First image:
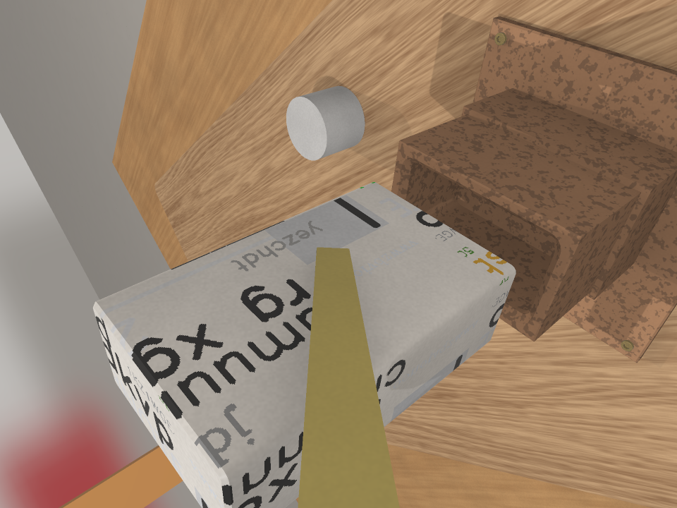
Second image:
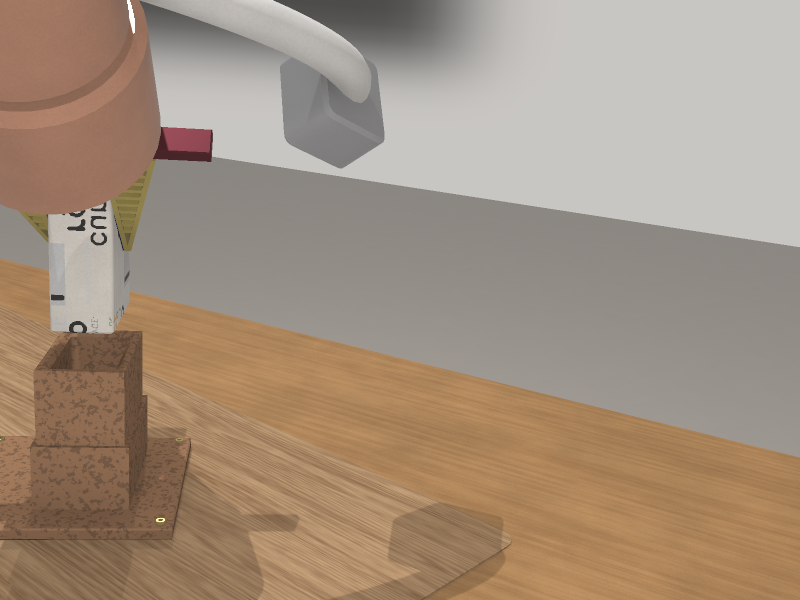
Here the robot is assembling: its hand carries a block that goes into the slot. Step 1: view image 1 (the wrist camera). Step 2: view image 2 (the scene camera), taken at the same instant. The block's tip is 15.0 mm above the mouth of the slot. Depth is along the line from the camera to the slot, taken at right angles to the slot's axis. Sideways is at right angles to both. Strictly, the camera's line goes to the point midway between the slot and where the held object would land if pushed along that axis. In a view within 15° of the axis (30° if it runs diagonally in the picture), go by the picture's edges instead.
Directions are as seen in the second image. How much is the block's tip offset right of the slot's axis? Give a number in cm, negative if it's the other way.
+0.04
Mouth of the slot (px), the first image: [463, 238]
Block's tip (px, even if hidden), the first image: [430, 257]
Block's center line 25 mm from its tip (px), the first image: [363, 297]
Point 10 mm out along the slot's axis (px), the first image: [441, 252]
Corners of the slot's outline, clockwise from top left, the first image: [408, 161], [555, 243], [523, 320], [395, 235]
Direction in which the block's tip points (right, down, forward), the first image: [0.74, -0.38, 0.56]
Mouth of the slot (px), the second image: [91, 349]
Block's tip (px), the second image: [92, 317]
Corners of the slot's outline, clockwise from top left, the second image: [71, 332], [130, 333], [114, 368], [47, 367]
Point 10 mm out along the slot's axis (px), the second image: [91, 327]
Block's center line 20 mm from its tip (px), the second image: [91, 273]
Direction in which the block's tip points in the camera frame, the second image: [-0.07, 0.96, 0.27]
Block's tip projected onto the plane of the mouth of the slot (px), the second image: [92, 349]
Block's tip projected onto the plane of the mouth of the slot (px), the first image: [464, 237]
